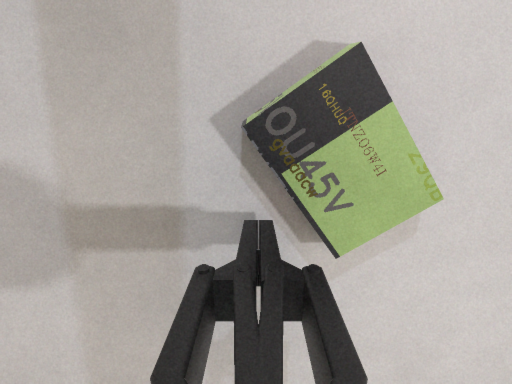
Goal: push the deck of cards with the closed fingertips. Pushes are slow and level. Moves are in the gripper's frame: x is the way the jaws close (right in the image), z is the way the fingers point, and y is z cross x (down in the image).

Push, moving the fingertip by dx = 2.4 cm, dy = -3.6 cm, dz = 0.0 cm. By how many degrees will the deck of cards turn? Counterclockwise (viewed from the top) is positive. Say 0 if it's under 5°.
-17
